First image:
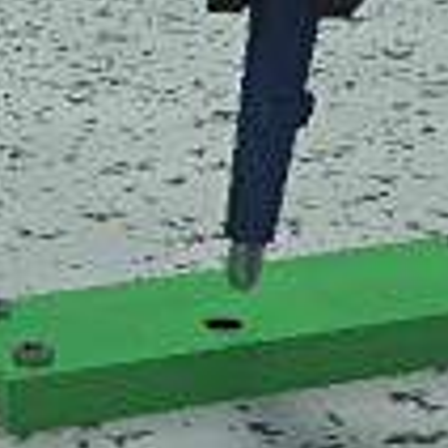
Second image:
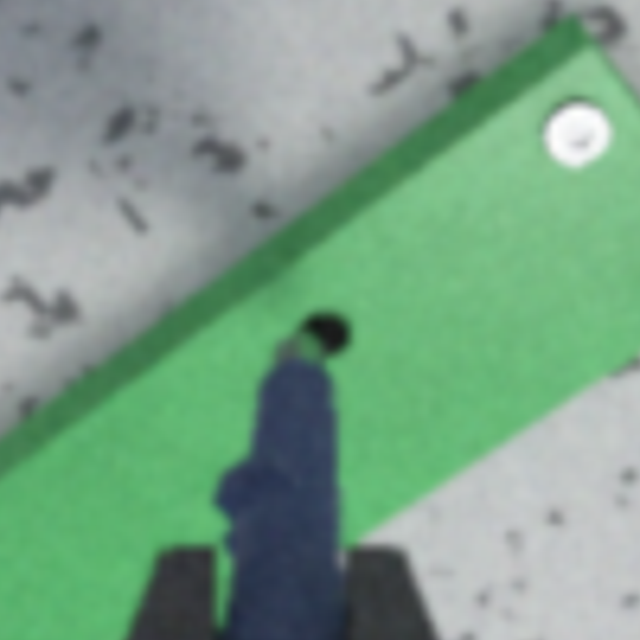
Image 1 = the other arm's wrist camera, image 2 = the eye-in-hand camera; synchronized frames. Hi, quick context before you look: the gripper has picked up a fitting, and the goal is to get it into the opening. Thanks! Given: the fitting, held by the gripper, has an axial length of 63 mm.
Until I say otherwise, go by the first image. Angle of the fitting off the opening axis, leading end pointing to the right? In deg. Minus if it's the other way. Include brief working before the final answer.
Leading end at (240, 287)
30 mm back along its center line: (274, 77)
If it were straight, that would be at (258, 76)
The difference has a component of 16.5 px to the right
At about 7.74 px/mm, that's 16.5 / 7.74 = 2.1 mm
Its tail end leans asin(2.1 / 30) = 4° that way, so its leading end points to the left
=> -4

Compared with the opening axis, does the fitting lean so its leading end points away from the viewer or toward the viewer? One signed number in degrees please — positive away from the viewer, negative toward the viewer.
0

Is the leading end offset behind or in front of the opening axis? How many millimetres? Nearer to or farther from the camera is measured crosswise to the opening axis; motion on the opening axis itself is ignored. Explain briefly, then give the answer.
The first image: leading end at (240, 287), opening at (223, 324)
The second image: leading end at (299, 347), opening at (324, 334)
Let g be the gap along the axis, d the offset away from the first image's camera, and s the offset to the right in the first image
s ≈ 2.1 mm
In the first image it looks 5.3 mm out along the axis: 0.93 g + 0.38 d = 5.3
In the second image it looks 0.9 mm out along the axis: 0.51 g + 0.86 d + 0.08 s = 0.9
Solving: g = 7.1 mm, d = -3.3 mm
=> In front, 3.3 mm
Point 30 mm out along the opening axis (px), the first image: (238, 122)
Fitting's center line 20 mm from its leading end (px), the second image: (292, 472)
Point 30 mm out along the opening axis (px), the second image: (344, 519)
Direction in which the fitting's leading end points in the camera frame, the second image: [0.04, -0.53, 0.85]
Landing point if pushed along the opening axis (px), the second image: (296, 308)
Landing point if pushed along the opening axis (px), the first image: (237, 333)

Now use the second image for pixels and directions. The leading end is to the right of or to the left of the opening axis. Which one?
Left
